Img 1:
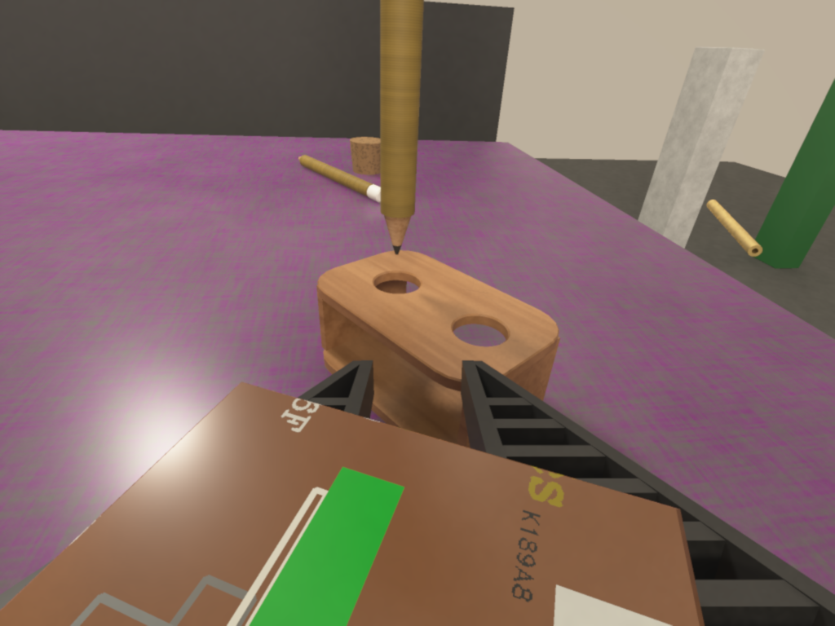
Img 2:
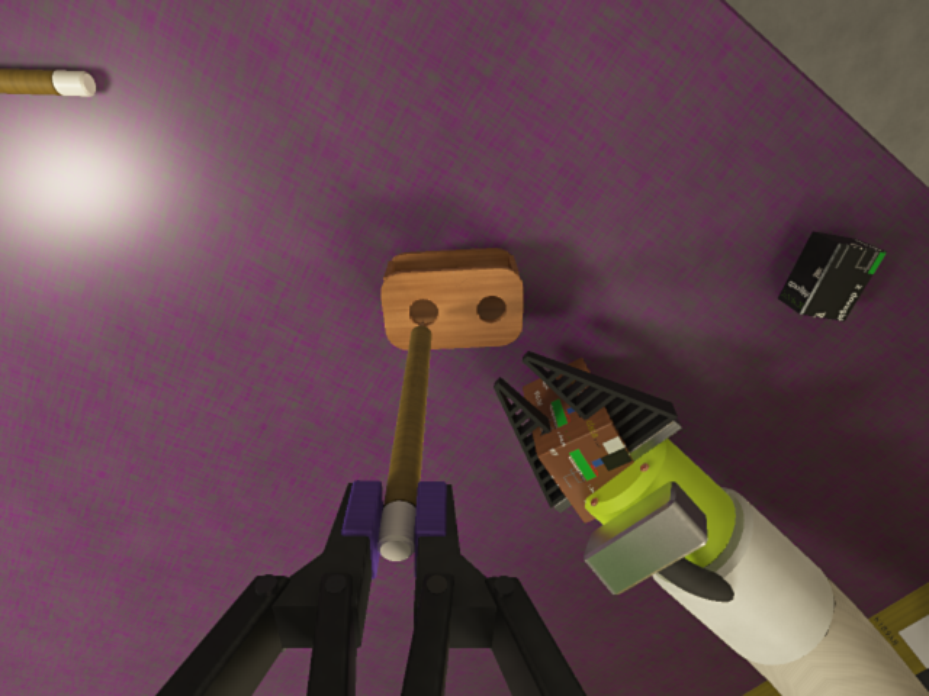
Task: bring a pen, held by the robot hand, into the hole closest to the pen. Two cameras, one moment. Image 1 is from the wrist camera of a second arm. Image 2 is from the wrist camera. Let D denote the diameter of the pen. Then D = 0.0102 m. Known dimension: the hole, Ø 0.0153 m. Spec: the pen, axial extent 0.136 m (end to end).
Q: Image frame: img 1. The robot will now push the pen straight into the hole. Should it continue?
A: Yes. It's lined up and straight, so guide it straight in.
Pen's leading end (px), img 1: [396, 254]
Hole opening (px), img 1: [397, 281]
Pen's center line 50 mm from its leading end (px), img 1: [400, 71]
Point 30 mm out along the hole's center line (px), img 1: [399, 189]
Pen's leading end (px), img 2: [422, 322]
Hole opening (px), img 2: [423, 312]
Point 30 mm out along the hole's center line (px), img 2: [420, 340]
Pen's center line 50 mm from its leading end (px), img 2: [416, 376]
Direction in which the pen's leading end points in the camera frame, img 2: [-0.02, -0.49, 0.87]
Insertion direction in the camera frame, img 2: [-0.02, -0.49, 0.87]
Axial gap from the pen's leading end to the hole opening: 9.9 mm
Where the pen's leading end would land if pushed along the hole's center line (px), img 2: [423, 313]
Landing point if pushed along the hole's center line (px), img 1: [396, 282]
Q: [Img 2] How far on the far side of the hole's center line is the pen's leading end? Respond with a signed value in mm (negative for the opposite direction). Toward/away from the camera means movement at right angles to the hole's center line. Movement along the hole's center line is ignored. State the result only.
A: 0.5
